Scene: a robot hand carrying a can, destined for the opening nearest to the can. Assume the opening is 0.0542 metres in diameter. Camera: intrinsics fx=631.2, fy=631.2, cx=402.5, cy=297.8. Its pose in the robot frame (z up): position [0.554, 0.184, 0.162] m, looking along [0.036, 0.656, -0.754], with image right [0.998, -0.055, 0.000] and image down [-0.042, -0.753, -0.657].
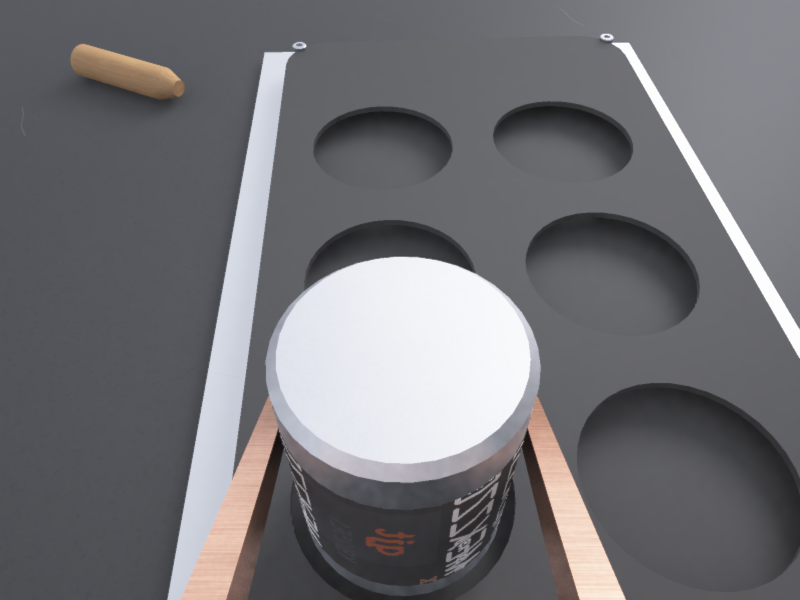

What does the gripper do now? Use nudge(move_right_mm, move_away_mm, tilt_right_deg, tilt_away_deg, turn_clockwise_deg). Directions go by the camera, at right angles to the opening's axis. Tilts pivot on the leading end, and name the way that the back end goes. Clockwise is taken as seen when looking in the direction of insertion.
nudge(0.0, 1.8, 0, 0, 0)

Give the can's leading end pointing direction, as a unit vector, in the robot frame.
[0.00, 0.00, -1.00]

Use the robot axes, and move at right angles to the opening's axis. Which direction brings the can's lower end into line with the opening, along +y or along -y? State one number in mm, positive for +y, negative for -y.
1.8

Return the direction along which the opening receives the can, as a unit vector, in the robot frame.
[0.00, 0.00, -1.00]

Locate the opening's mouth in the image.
(402, 490)

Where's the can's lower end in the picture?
(402, 495)

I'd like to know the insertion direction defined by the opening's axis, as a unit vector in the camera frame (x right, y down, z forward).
[0.00, 0.66, 0.75]

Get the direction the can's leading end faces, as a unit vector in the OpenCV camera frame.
[0.00, 0.66, 0.75]

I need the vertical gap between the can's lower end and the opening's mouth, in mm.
1.5

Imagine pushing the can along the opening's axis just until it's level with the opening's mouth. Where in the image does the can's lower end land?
(402, 497)

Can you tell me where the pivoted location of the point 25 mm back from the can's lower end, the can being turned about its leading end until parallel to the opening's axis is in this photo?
(402, 444)
